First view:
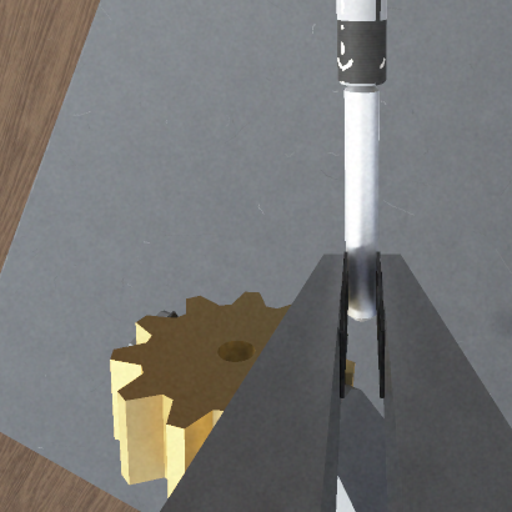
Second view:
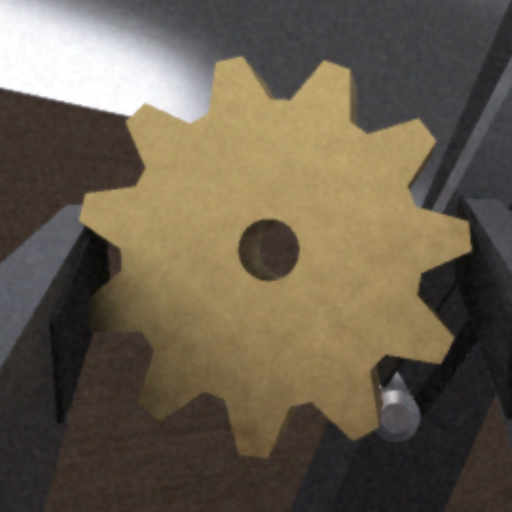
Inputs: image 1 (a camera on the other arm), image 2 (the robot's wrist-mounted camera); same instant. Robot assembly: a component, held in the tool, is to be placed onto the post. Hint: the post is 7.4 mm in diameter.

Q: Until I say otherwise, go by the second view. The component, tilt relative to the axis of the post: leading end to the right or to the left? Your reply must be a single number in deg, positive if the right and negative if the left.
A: +5
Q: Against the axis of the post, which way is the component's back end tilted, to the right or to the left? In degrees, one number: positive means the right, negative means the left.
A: -5
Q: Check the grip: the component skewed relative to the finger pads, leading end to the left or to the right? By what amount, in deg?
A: Right, 7°
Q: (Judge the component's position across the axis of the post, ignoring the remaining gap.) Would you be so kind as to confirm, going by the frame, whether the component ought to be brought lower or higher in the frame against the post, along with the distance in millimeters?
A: Lower, 24.5 mm
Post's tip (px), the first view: [362, 316]
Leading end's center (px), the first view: [236, 351]
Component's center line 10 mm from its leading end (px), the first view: [235, 389]
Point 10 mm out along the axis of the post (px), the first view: [362, 354]
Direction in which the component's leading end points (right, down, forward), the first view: [0.07, -0.94, -0.33]
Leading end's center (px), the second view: [286, 249]
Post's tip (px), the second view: [395, 418]
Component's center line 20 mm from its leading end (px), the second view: [269, 249]
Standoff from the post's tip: 2.6 mm
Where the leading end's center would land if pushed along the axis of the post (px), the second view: [287, 249]
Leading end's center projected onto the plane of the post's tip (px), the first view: [235, 340]
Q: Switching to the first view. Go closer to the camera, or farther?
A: Farther.
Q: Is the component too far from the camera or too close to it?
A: Too close to the camera, by 7.6 mm.
